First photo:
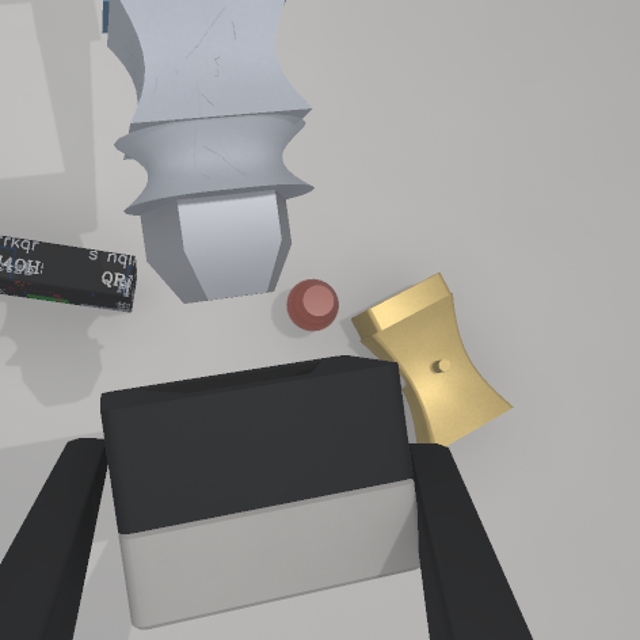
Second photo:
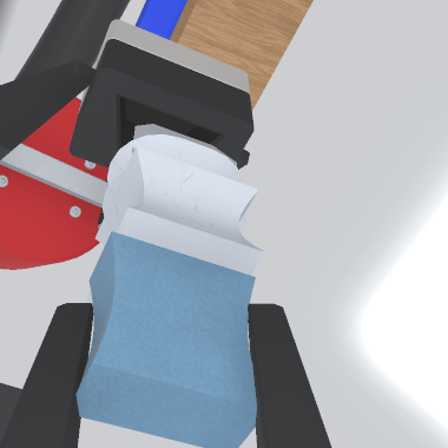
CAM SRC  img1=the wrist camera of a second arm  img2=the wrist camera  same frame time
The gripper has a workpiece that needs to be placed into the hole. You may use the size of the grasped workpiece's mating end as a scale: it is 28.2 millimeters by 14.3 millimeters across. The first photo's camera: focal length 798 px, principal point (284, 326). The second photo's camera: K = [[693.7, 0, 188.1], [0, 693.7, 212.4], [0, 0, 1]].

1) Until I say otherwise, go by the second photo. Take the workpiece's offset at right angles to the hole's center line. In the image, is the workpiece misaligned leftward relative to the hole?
No
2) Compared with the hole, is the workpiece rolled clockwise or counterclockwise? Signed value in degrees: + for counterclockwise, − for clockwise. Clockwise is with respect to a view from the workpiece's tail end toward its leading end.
+1
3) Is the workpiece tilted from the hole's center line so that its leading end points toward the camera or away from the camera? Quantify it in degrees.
0 degrees
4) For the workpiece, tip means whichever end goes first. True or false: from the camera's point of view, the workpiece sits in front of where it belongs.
True
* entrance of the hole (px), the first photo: (240, 379)
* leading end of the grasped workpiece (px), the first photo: (233, 297)
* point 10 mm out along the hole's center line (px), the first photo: (232, 321)
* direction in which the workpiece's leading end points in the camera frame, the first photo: [0.14, 0.99, 0.04]
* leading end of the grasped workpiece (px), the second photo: (177, 147)
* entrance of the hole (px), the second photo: (160, 139)
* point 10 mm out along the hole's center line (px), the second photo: (159, 158)
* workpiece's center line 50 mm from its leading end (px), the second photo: (172, 274)
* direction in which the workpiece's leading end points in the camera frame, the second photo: [0.01, -0.62, 0.78]
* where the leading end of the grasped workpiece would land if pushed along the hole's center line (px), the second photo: (178, 120)
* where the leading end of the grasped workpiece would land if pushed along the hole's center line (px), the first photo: (244, 374)
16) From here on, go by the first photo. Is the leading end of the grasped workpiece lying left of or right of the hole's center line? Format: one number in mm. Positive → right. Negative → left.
+0.8
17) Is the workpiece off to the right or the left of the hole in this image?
The right
